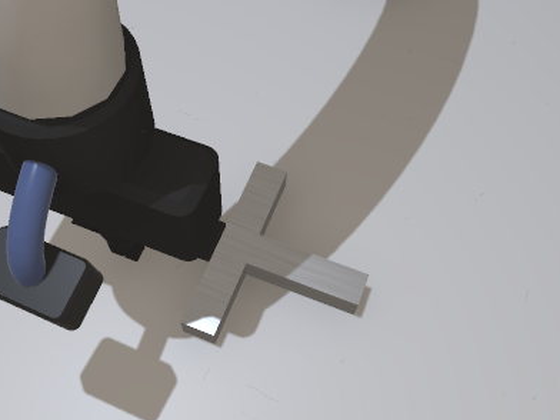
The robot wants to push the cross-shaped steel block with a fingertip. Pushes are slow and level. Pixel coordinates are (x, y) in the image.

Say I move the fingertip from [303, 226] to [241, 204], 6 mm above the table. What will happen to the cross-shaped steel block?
It slides, and turns counterclockwise by about 20° (seen from above).

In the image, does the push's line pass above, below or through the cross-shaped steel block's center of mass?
Above it
